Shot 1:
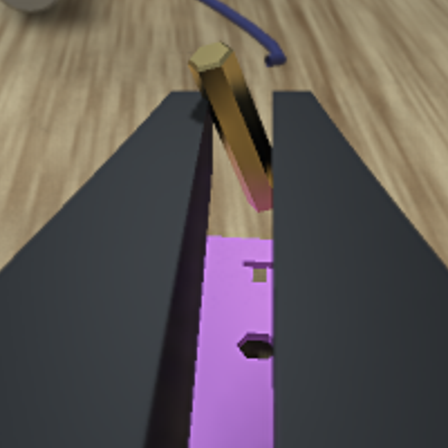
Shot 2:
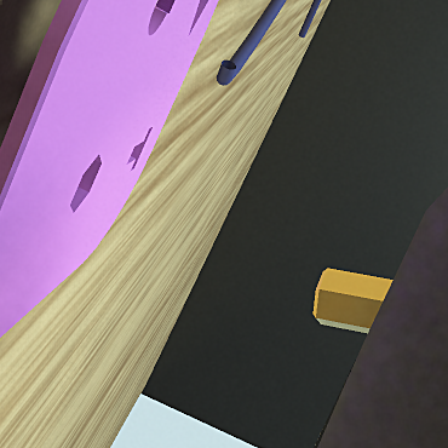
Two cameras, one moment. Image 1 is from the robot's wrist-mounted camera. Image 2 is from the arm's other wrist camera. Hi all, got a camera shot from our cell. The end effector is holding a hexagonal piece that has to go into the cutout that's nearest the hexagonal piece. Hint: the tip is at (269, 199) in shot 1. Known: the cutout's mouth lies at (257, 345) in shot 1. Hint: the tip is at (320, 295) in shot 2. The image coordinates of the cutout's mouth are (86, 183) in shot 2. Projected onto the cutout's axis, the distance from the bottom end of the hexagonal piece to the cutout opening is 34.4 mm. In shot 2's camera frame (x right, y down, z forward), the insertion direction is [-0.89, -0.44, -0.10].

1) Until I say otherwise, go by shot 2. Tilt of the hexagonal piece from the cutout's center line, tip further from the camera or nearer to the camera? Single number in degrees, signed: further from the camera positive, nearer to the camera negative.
19.0
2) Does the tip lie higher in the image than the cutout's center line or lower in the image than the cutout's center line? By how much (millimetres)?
0 mm
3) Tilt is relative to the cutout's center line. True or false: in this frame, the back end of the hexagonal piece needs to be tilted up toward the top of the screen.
False
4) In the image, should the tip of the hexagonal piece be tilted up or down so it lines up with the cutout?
up
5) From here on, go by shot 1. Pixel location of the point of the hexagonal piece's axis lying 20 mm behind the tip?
(236, 119)
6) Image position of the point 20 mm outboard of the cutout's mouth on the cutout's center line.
(264, 265)
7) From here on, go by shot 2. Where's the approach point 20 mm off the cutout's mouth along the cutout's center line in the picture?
(224, 251)
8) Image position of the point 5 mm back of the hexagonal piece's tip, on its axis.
(355, 302)
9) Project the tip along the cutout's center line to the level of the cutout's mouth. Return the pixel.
(88, 182)
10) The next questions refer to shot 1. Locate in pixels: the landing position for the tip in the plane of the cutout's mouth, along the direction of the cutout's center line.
(258, 342)
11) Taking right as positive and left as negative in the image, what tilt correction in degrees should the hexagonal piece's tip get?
-19.8°
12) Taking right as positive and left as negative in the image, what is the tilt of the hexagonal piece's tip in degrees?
19.8°
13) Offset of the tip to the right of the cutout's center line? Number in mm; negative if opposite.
0
